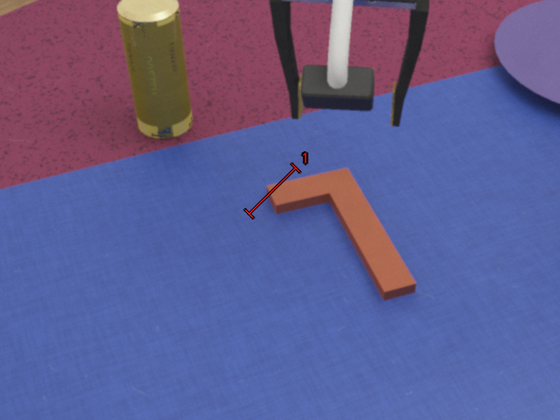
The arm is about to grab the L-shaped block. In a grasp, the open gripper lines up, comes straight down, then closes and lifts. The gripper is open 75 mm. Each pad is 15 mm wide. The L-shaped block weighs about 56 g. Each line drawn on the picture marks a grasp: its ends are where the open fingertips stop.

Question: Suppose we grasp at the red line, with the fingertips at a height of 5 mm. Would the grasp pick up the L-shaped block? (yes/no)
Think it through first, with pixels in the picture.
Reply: Open fingertips: (249, 213) and (295, 168)
Way in: clear.
The fingers overlap it by 6 mm from their tips.
They meet a corner or a slope.
That's too steep for friction to hold.
Answer: no
